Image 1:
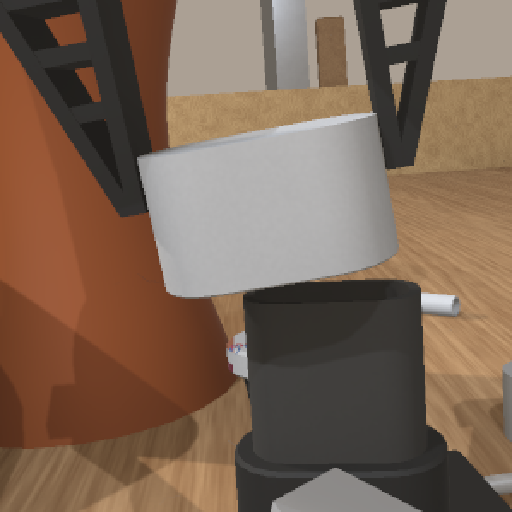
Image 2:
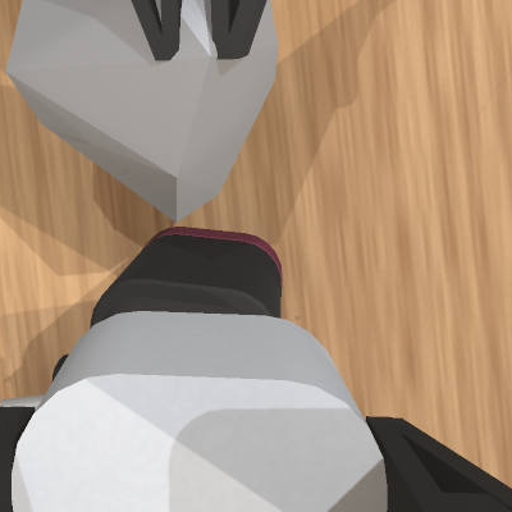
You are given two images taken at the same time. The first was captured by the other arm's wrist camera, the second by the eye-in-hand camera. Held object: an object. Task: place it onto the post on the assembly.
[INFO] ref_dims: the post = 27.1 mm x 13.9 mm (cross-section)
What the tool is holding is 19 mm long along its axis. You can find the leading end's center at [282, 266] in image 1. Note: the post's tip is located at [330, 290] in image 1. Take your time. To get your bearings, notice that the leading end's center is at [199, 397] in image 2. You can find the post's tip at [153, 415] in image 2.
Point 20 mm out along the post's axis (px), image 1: [323, 160]
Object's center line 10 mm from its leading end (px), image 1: [269, 200]
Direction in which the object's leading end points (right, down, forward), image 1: [0.18, 0.97, 0.16]
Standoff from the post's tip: 5.3 mm
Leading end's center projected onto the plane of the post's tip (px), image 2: [205, 378]
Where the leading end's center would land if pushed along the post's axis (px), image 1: [285, 302]
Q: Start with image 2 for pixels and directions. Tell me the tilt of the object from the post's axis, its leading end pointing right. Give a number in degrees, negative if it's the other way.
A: -6
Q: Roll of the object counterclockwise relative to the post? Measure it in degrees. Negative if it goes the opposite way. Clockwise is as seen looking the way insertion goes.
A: +3
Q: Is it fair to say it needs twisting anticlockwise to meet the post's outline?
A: No
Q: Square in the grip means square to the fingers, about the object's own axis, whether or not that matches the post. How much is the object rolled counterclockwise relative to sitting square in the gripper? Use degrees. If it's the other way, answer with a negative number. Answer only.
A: -1
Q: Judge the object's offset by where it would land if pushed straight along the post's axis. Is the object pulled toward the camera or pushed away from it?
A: pulled
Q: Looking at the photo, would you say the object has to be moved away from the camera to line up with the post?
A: Yes
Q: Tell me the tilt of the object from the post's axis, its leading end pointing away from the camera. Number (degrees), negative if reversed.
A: +5
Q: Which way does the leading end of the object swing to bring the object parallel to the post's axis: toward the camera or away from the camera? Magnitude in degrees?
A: 5° toward
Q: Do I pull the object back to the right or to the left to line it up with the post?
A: left
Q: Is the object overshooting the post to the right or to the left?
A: right
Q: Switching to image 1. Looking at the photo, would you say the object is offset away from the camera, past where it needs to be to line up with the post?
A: No
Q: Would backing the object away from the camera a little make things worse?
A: No
